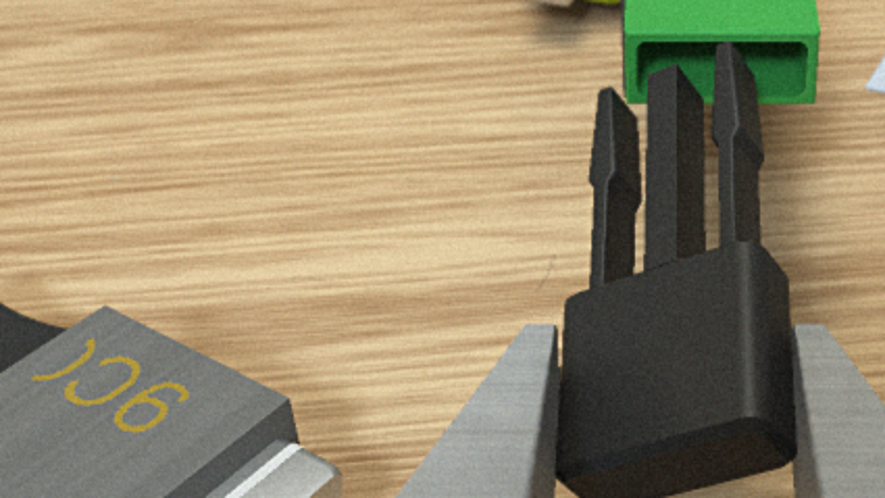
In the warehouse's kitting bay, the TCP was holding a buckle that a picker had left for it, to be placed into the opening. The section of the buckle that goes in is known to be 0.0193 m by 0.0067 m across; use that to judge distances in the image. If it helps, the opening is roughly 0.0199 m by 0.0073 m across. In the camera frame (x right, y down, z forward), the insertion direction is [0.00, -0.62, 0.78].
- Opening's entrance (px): (721, 69)
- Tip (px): (675, 84)
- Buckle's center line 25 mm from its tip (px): (675, 255)
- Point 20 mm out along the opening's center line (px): (726, 162)
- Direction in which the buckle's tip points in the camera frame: [0.00, -0.81, 0.58]
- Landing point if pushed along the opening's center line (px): (675, 75)
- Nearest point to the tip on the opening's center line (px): (721, 78)

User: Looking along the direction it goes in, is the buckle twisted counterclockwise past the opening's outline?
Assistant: Yes.

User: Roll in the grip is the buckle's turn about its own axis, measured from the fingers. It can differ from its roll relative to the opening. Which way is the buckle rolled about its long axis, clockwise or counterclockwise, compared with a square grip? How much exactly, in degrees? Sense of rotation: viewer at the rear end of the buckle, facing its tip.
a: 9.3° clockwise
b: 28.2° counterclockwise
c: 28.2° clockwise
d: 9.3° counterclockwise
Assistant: b

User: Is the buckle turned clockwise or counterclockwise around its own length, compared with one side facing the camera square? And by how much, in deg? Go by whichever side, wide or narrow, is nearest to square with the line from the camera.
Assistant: 28.3° counterclockwise

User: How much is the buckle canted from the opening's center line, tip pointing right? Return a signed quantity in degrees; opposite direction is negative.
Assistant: 0.7

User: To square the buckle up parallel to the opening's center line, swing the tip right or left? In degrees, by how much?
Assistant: 0.7° left

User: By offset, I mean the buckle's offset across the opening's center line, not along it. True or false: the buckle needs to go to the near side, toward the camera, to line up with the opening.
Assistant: True

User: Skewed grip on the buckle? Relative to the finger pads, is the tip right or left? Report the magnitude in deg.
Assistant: 0.2° right

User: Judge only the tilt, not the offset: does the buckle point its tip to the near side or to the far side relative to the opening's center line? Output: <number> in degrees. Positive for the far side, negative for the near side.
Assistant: -15.9
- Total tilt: 16.0°
